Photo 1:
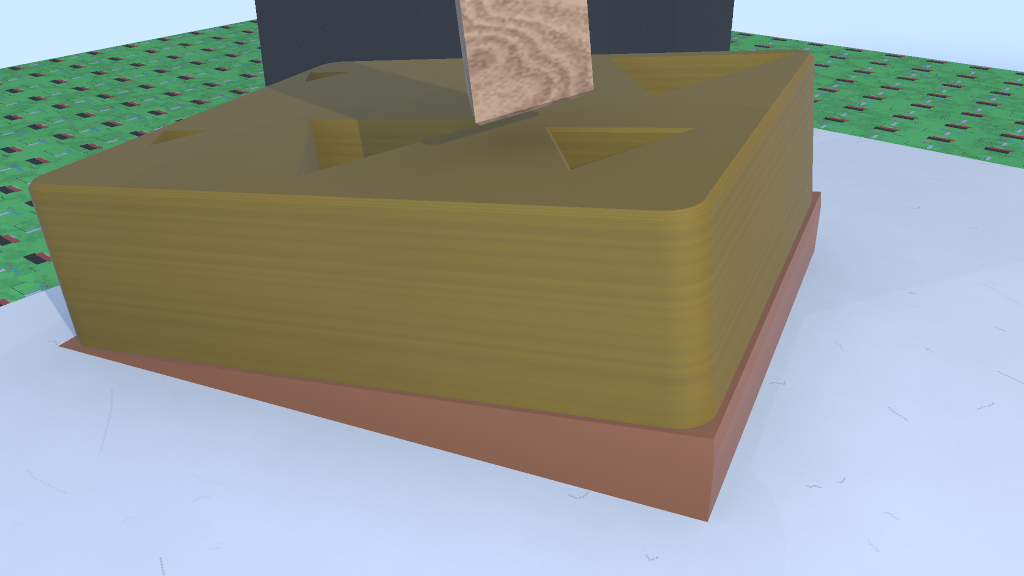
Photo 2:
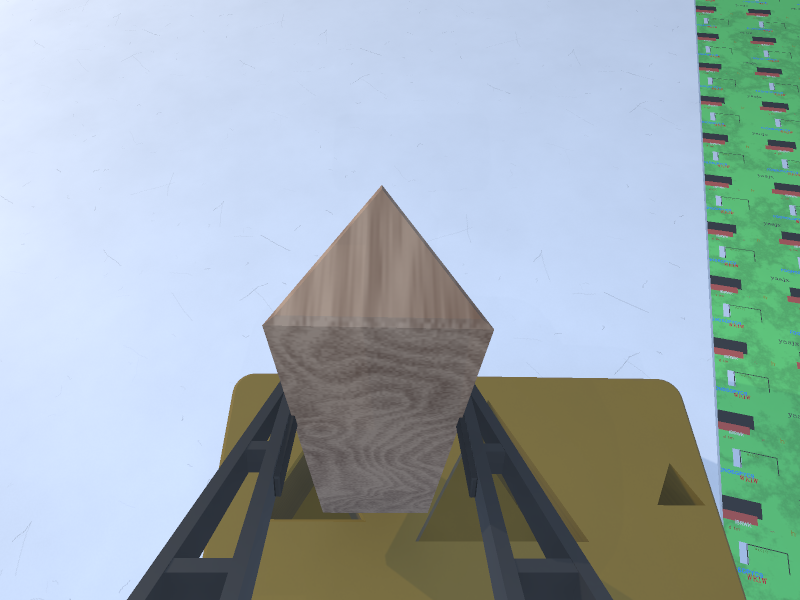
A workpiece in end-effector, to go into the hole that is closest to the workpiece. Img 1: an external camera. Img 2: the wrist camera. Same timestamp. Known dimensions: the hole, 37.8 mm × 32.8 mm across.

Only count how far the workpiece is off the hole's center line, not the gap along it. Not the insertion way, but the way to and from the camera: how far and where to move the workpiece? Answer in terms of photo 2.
5.4 mm farther from the camera
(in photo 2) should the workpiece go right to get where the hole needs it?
no
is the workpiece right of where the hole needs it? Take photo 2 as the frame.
yes
